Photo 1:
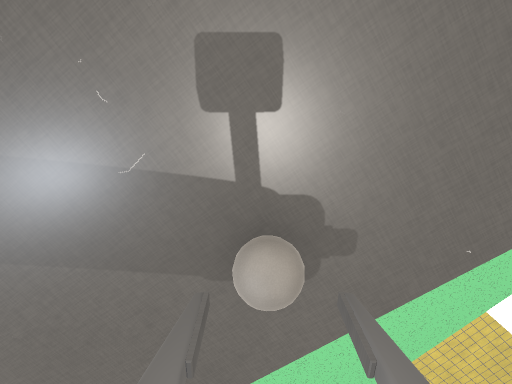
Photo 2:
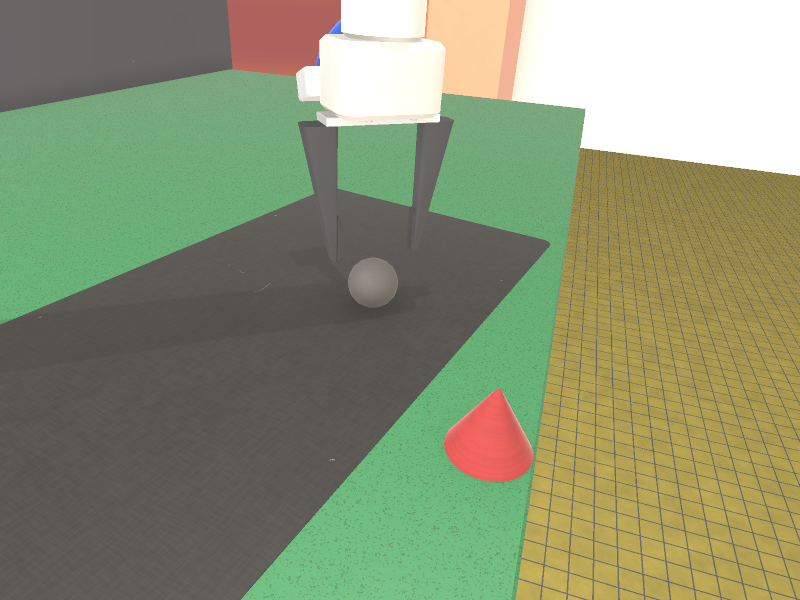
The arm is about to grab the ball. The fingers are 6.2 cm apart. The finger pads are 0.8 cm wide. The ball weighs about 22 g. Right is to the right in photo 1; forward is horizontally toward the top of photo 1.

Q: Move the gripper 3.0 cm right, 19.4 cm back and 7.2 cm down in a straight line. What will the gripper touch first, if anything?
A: The table
